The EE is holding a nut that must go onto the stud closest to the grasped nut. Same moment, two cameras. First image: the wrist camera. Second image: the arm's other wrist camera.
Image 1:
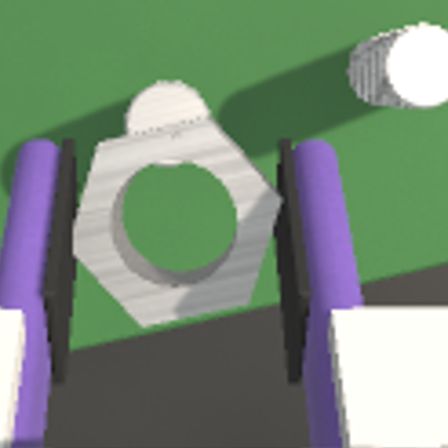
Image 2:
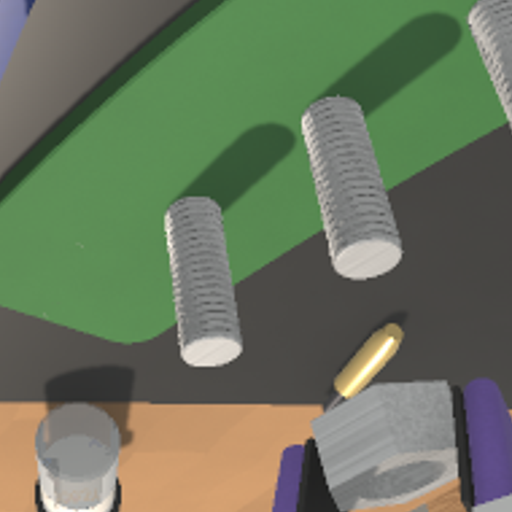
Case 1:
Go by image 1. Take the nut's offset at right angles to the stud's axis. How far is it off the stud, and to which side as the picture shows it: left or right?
1.6 mm to the right
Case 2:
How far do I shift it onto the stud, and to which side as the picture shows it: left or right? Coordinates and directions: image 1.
1.6 mm to the left
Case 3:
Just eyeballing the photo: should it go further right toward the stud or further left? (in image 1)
It should go further left.
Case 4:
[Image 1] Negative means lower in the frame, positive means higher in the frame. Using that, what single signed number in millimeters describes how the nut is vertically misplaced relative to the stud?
-9.0 mm
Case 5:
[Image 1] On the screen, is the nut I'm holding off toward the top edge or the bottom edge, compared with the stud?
bottom
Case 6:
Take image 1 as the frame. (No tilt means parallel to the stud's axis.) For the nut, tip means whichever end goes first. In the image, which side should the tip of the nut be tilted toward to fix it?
Left
